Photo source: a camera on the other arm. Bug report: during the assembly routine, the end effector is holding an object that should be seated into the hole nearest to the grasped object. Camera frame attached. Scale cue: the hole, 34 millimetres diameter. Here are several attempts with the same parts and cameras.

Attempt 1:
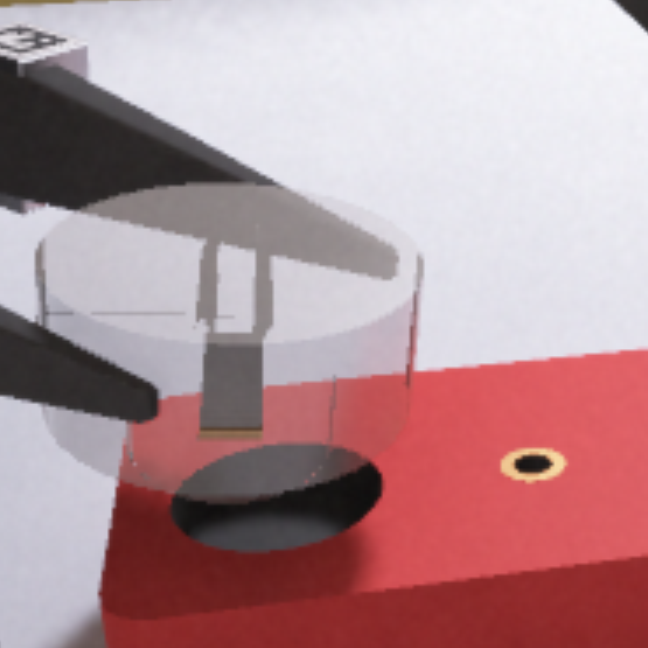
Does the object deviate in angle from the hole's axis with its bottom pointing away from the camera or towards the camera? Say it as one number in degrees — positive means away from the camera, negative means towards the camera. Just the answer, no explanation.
4
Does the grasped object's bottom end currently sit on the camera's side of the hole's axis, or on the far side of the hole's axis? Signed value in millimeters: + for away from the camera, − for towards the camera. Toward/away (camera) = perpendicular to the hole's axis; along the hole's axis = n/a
-3.4
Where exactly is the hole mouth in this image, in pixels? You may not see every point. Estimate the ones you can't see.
[278, 493]
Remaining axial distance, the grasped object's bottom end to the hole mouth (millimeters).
11.1 mm

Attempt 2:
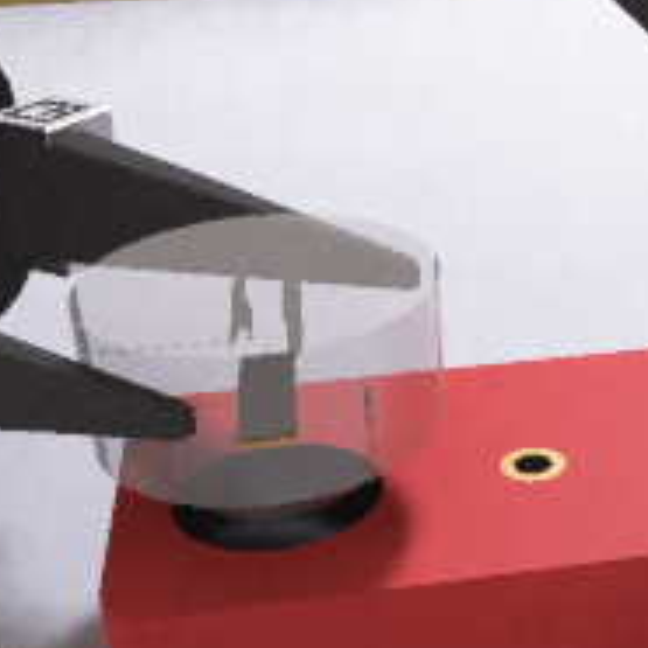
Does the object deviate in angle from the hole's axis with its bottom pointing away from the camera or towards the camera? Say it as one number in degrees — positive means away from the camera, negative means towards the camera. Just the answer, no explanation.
0
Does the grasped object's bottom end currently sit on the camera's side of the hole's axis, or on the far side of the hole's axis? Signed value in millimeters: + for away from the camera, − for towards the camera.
0.6
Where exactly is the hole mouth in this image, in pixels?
[278, 493]
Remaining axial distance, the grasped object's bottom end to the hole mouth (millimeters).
4.2 mm

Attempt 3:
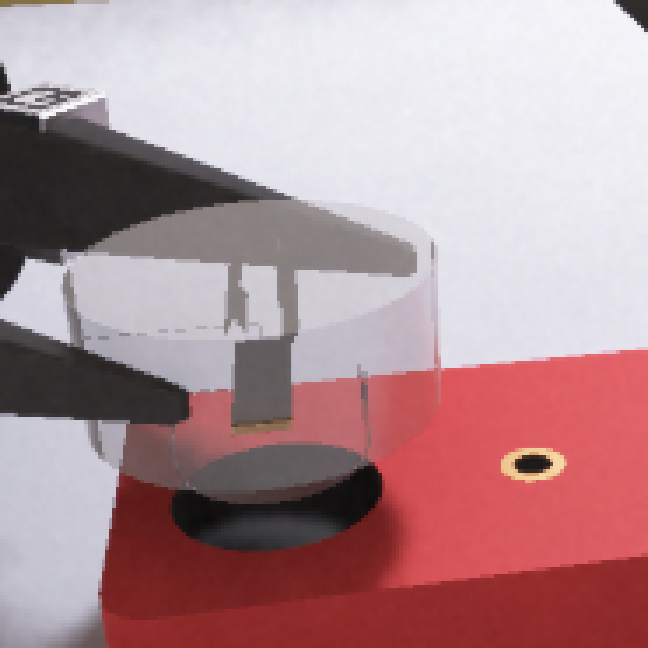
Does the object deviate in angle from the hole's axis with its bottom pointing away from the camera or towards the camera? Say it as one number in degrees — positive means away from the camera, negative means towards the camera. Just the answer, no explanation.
0
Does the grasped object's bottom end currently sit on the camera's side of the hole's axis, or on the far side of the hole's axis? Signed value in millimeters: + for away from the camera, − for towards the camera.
0.0
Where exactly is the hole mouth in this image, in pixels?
[278, 493]
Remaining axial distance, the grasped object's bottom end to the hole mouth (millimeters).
7.1 mm

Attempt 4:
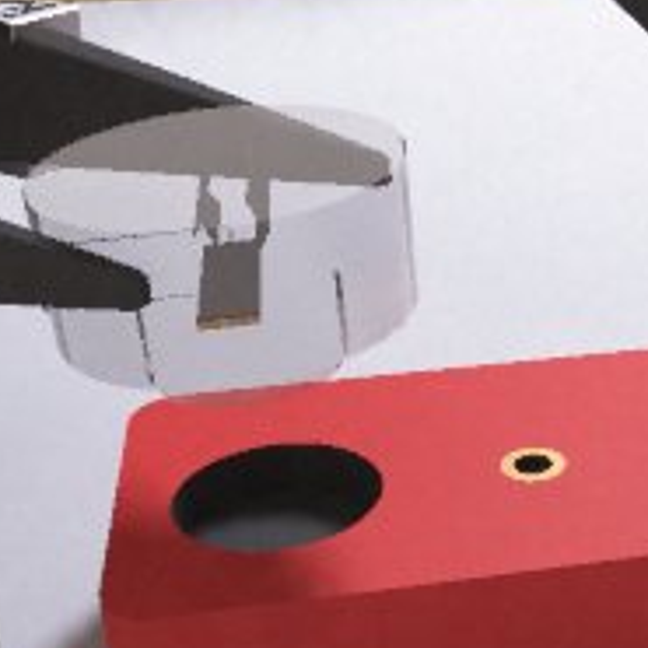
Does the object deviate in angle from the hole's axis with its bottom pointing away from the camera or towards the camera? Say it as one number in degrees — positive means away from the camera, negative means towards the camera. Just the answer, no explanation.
0
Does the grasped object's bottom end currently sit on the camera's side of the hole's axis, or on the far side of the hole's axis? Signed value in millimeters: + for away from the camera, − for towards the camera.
1.6
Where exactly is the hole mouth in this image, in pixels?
[278, 493]
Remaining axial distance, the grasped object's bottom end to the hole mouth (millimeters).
23.4 mm

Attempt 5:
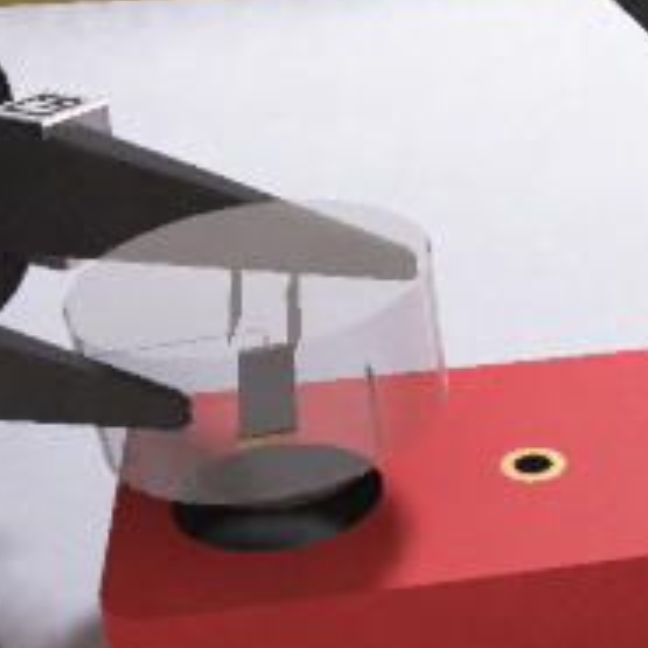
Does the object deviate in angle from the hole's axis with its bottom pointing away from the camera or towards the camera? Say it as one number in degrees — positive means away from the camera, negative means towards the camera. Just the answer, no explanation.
2
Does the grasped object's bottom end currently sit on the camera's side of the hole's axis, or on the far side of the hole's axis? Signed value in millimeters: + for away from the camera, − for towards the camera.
2.3
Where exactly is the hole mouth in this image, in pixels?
[278, 493]
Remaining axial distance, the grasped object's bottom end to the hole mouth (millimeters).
5.3 mm

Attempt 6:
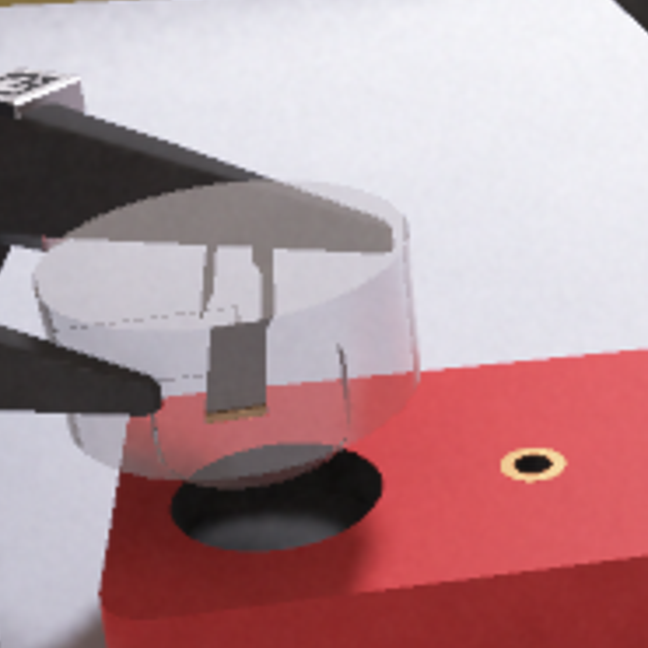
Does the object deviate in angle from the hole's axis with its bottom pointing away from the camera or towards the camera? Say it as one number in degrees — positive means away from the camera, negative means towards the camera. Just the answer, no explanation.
1
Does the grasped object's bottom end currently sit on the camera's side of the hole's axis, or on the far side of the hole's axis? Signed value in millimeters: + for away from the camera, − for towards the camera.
2.1
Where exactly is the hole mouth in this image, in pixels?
[278, 493]
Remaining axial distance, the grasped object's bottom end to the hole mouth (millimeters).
9.6 mm

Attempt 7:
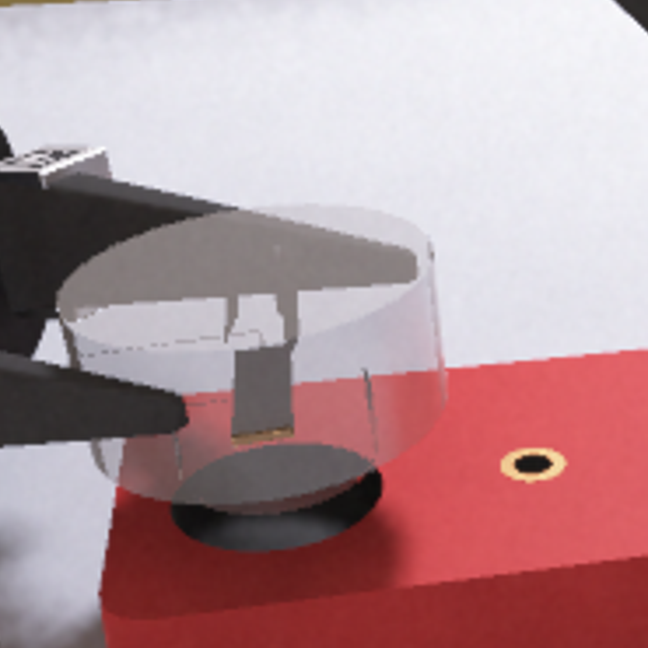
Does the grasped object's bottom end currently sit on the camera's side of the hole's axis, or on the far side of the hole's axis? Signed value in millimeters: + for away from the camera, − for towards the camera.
-3.3
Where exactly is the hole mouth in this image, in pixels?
[278, 493]
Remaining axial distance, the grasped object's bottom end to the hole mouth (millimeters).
7.2 mm

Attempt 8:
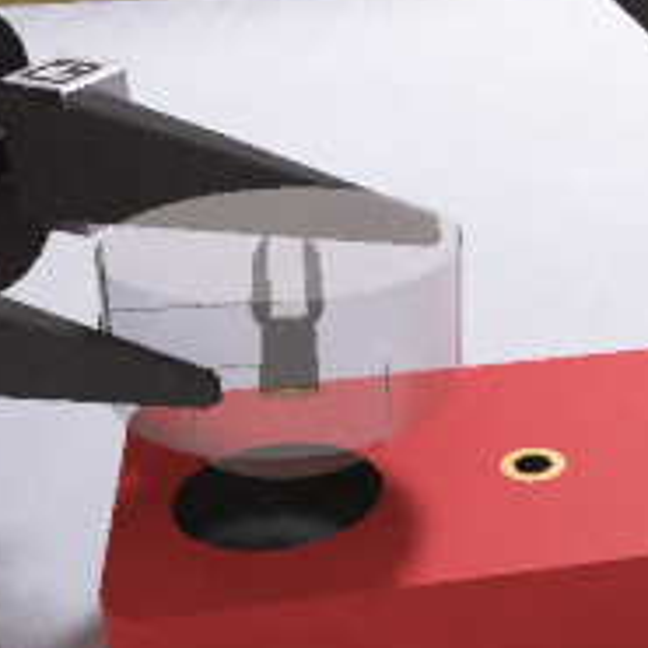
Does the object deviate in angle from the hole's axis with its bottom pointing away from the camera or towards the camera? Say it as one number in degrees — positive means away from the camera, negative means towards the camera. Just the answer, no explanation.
-3
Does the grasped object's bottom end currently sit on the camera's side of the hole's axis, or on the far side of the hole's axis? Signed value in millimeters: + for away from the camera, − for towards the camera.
2.0
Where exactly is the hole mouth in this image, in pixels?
[278, 493]
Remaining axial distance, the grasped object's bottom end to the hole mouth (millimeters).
9.1 mm
